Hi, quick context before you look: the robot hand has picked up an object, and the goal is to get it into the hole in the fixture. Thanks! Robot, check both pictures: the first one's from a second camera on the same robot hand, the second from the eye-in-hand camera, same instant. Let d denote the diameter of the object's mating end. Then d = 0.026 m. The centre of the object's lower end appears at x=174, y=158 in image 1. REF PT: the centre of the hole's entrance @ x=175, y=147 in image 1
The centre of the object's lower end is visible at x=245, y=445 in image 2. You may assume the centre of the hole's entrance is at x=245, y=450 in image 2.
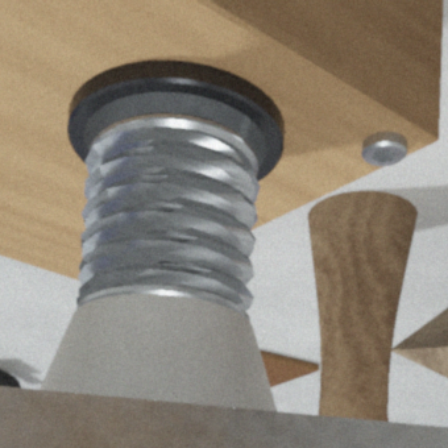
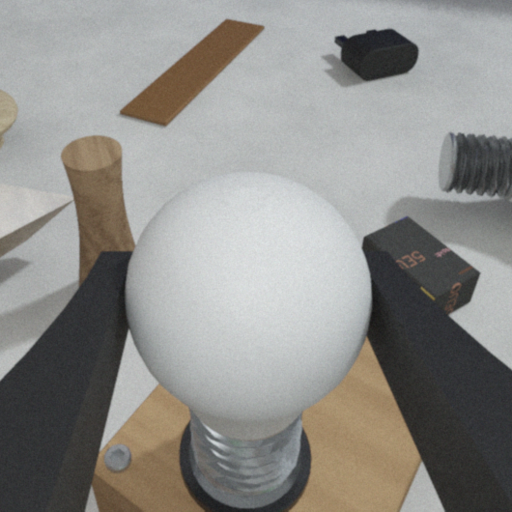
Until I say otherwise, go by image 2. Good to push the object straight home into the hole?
Yes. It's lined up and straight, so slide it straight in.

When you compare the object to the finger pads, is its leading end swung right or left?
Right

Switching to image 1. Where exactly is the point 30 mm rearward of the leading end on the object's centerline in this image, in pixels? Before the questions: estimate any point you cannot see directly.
x=161, y=354

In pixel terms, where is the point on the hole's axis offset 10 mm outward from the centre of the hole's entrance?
x=170, y=211

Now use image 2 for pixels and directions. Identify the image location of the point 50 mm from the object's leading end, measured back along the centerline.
x=246, y=308

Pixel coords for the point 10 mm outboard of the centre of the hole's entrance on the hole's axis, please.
x=245, y=428

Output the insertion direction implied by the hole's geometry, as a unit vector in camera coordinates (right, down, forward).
[0.02, 0.79, 0.61]

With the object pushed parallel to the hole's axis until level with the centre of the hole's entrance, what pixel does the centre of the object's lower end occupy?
x=245, y=449

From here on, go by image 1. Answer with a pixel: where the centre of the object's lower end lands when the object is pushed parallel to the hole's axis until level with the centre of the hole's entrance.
x=175, y=148

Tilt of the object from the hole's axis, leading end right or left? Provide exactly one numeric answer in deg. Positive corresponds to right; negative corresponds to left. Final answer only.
-1

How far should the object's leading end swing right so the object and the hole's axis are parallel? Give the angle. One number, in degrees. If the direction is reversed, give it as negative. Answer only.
1
